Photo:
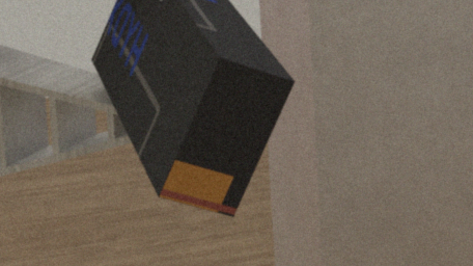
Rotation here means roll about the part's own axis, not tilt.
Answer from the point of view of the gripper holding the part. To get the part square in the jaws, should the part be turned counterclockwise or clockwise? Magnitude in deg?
25° clockwise
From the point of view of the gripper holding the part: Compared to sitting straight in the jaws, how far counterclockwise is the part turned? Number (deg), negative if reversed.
25
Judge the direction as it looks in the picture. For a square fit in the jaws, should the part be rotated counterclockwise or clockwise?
counterclockwise
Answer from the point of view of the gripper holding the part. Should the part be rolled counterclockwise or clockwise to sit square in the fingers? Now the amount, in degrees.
25° clockwise
